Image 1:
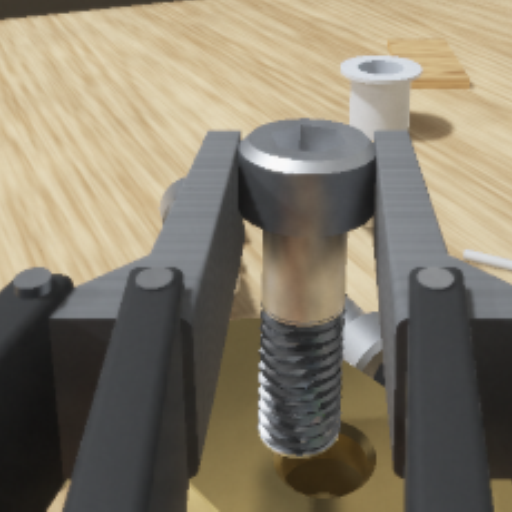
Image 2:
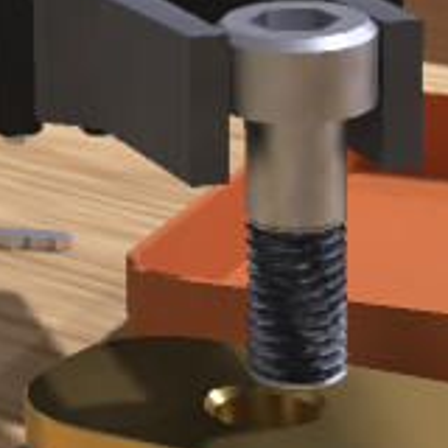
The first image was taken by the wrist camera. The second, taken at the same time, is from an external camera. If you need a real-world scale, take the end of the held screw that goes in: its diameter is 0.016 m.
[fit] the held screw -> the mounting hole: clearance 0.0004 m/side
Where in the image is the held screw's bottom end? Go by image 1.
[299, 430]
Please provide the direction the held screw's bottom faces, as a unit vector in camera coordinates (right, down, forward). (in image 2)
[0.07, 0.96, 0.29]
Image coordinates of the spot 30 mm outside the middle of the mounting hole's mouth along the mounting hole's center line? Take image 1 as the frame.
[327, 315]
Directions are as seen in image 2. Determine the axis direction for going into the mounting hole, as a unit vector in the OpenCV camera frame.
[0.05, 0.97, 0.25]
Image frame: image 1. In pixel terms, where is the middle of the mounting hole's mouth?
[324, 456]
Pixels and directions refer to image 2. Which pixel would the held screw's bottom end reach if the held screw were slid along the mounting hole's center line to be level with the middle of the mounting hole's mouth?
[297, 402]
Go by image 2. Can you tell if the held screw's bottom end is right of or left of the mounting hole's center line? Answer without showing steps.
right
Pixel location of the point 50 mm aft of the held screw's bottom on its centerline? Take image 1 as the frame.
[307, 182]
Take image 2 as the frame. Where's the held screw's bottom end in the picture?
[297, 372]
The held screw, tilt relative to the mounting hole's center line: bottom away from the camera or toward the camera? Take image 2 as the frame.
away
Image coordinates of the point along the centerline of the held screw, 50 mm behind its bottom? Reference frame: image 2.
[294, 71]
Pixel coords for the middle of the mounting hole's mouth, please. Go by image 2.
[266, 404]
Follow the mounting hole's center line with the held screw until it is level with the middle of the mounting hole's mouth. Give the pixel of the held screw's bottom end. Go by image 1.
[298, 453]
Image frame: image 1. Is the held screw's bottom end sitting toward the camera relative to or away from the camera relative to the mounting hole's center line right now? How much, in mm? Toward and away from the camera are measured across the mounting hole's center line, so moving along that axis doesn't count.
away, 0.7 mm
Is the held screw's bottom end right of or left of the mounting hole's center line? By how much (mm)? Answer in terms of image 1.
left, 5.0 mm
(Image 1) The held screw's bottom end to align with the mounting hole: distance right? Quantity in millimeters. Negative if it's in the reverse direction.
5.0
